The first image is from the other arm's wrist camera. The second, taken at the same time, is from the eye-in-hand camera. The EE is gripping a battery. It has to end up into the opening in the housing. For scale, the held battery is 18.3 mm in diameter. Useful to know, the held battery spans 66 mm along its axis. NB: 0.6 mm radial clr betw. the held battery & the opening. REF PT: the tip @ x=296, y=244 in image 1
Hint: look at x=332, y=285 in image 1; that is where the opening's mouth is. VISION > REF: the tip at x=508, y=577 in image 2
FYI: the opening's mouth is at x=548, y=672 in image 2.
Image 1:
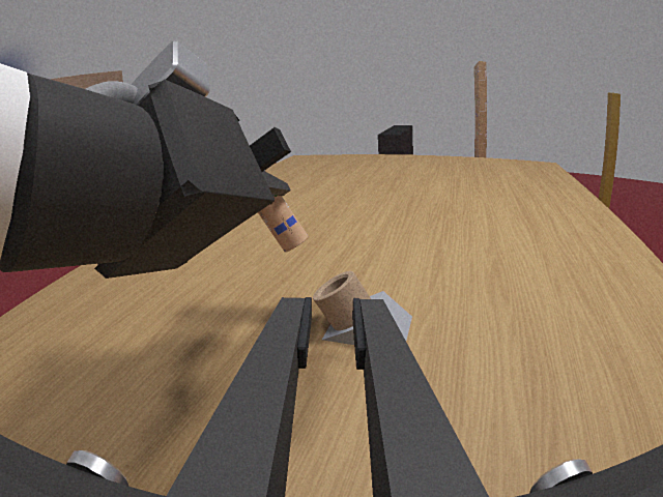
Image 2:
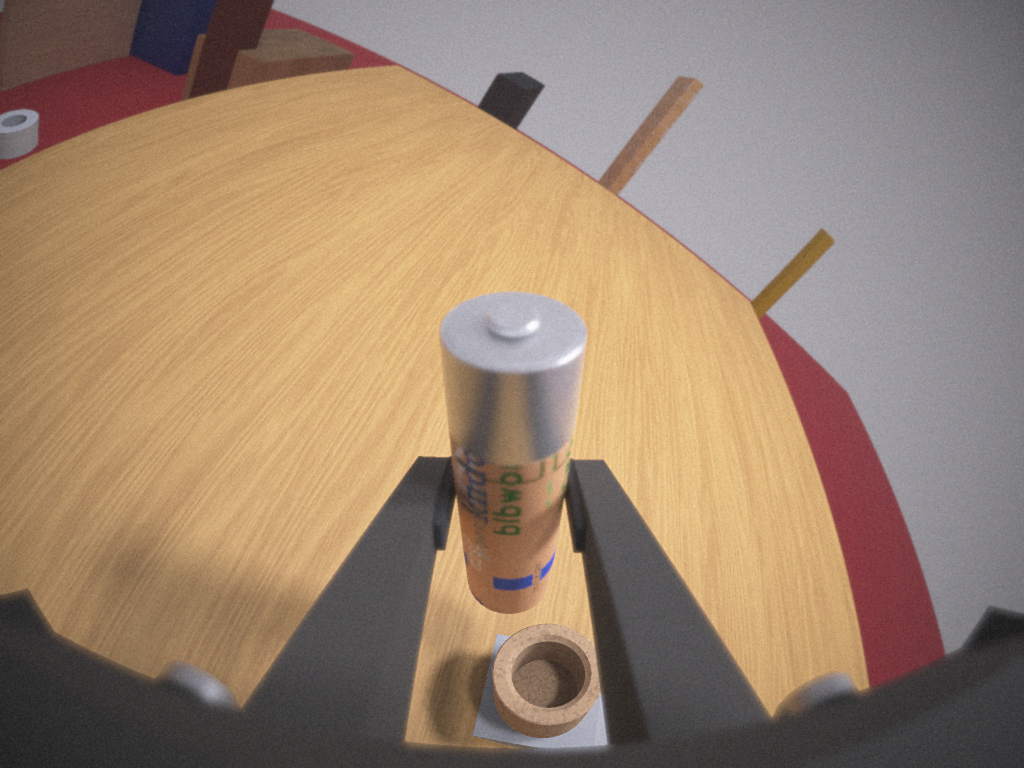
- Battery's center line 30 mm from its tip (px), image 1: x=270, y=205
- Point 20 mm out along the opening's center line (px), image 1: x=314, y=258
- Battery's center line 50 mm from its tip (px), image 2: x=511, y=414
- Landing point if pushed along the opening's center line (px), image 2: x=508, y=627
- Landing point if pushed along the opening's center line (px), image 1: x=322, y=283

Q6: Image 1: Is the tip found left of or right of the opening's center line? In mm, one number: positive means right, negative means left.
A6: -4.5

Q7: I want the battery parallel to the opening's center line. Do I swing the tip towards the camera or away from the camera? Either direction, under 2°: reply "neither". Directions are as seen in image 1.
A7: neither

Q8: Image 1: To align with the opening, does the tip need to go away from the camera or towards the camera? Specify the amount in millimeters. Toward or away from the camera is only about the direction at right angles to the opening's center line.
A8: Towards, 16.5 mm

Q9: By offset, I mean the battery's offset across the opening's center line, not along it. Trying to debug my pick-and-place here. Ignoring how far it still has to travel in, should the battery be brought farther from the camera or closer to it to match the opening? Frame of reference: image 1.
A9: Closer

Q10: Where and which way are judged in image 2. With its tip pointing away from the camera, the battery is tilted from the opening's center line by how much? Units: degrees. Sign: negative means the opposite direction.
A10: +1
